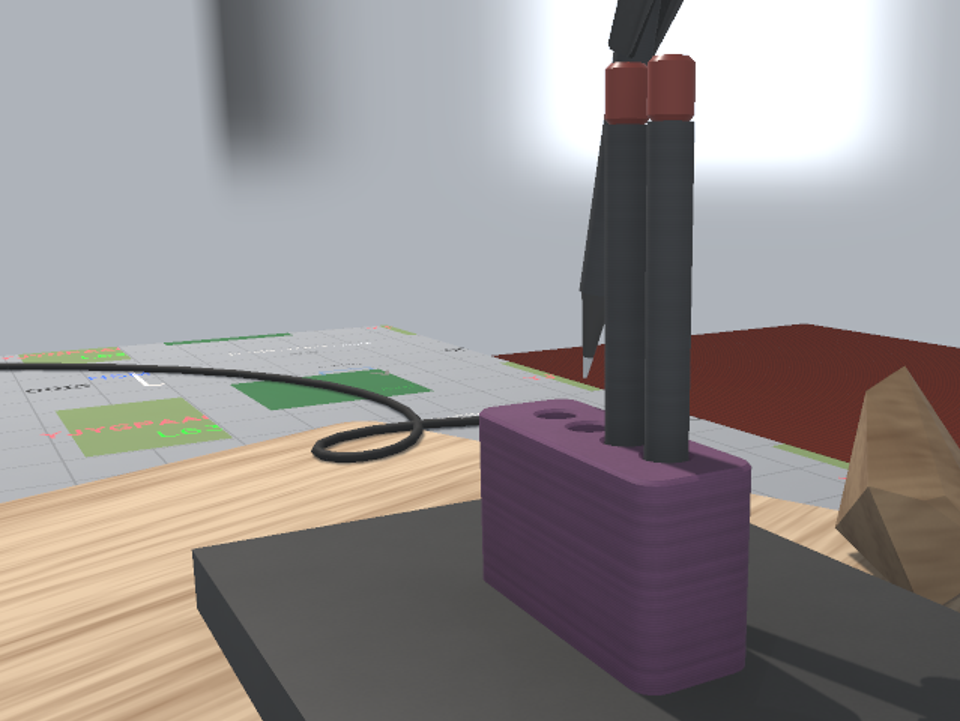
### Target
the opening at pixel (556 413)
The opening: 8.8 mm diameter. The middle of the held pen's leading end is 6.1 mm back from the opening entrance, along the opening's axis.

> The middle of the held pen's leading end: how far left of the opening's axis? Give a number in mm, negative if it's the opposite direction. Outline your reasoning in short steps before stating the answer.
Lower end at (585, 377), opening at (556, 413)
Gap along the axis ≈ 6.1 mm
Pushed straight in, it lands at (585, 404)
Its miss has a component of 28.3 px right
Scale that way ≈ 4.63 px/mm
Offset = 28.3 / 4.63 = 6.1 mm
Answer: -6.1

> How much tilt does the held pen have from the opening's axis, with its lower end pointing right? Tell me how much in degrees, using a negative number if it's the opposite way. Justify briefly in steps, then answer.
Lower end at (585, 377)
20 mm back along its center line: (598, 287)
If it were straight, that would be at (584, 286)
The difference has a component of 13.6 px right
At about 4.66 px/mm, that's 13.6 / 4.66 = 2.9 mm
Its tail end leans asin(2.9 / 20) = 8° that way, so its lower end points left
Answer: -8

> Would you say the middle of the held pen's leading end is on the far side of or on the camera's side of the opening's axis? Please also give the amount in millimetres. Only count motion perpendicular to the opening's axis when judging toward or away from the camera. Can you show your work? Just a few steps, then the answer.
Lower end at (585, 377), opening at (556, 413)
Gap along the axis ≈ 6.1 mm
Pushed straight in, it lands at (585, 404)
Its miss has a component of 8.9 px away from the camera
Scale that way ≈ 1.0 px/mm
Offset = 8.9 / 1.0 = 8.9 mm
Answer: 8.9 mm to the far side
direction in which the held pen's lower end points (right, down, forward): [-0.15, 0.96, 0.25]
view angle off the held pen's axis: 77°
